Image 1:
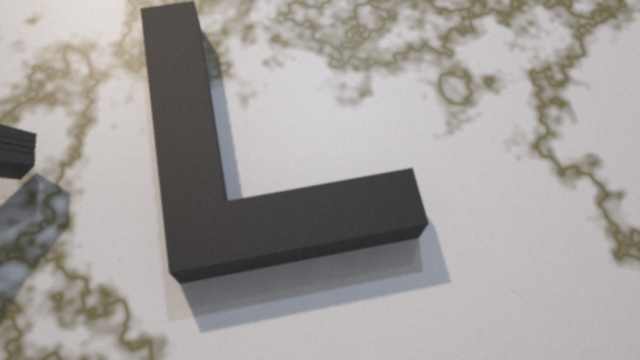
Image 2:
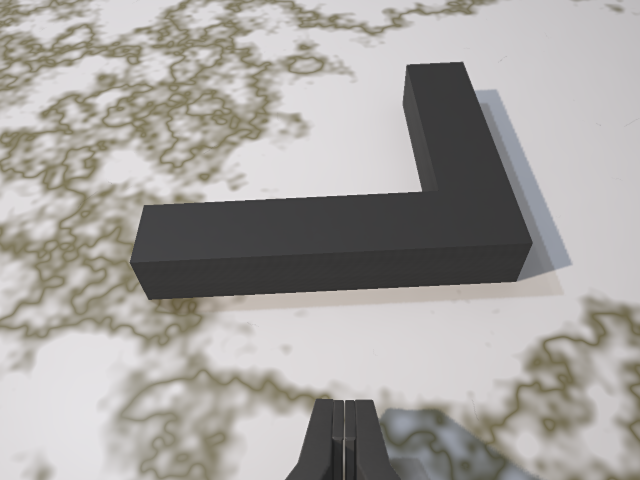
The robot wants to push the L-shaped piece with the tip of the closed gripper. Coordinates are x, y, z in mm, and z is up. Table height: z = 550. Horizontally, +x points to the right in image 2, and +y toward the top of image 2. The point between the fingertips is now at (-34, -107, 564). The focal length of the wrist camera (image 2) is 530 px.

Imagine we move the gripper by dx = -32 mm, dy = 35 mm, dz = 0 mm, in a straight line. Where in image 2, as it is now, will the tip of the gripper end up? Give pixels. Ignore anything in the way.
(230, 312)

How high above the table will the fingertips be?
14 mm

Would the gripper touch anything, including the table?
No.

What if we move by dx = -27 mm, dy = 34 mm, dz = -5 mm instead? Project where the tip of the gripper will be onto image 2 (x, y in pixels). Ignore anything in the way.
(248, 326)

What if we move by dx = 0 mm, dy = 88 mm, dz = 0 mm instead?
(336, 184)

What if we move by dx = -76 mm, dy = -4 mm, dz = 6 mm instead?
(25, 443)

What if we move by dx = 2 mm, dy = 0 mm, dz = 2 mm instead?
(352, 427)
